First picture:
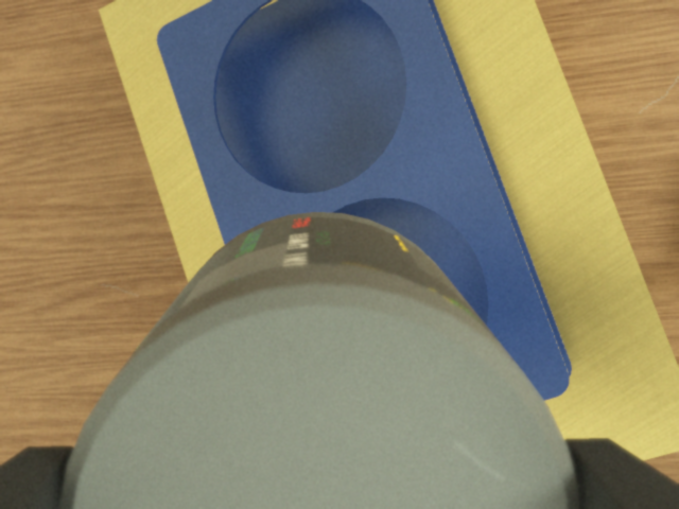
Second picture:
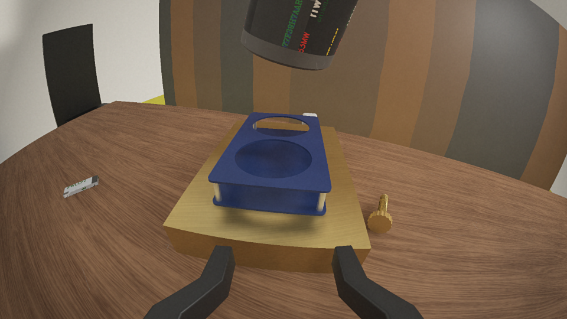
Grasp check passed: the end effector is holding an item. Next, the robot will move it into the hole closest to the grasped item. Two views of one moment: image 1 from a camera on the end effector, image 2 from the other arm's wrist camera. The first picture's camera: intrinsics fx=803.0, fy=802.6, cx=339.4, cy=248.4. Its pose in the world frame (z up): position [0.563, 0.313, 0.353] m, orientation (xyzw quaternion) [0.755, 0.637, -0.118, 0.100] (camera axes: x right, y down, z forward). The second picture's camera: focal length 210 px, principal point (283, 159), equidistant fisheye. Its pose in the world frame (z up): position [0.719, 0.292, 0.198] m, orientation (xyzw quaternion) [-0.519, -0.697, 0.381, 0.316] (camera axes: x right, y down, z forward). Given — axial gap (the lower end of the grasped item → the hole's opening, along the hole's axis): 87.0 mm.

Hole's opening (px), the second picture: (273, 155)
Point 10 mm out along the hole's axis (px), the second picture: (273, 145)
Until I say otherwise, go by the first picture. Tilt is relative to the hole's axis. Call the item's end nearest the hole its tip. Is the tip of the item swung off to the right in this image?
No.
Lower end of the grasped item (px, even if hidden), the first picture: (320, 359)
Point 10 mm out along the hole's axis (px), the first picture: (373, 305)
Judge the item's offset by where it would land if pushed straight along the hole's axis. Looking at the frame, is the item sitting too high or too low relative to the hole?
Too low
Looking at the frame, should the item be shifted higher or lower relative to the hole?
Higher
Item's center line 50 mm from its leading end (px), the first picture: (321, 461)
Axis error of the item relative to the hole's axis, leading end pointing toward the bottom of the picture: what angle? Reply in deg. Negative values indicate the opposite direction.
-9
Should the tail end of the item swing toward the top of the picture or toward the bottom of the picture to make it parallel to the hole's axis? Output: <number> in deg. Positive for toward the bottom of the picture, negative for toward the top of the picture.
-9
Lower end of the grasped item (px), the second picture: (286, 50)
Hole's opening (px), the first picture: (381, 303)
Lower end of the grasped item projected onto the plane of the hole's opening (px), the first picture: (412, 322)
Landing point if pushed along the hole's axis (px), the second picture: (280, 161)
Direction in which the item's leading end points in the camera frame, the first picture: [-0.03, -0.16, 0.99]
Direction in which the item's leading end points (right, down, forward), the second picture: [-0.27, 0.65, 0.71]
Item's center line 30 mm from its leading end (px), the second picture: (299, 9)
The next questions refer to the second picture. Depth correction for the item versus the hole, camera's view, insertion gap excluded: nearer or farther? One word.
farther
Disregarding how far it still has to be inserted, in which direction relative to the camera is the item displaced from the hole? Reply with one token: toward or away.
toward
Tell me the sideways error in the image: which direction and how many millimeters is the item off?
Right, 6.4 mm
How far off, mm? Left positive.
-6.4 mm
